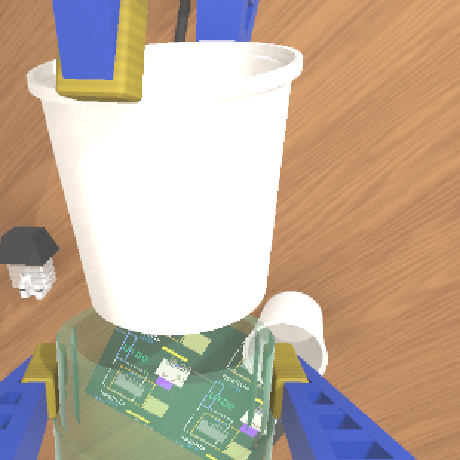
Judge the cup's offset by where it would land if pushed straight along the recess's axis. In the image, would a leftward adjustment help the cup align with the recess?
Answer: Yes

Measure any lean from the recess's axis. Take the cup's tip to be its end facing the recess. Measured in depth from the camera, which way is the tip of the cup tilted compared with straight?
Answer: Away from the camera

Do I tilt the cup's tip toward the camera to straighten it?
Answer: Yes.

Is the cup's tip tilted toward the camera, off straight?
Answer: No.

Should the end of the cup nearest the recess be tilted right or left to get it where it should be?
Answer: left

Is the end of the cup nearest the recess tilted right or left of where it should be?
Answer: right

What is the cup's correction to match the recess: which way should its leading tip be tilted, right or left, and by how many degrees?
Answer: Left, 5 degrees
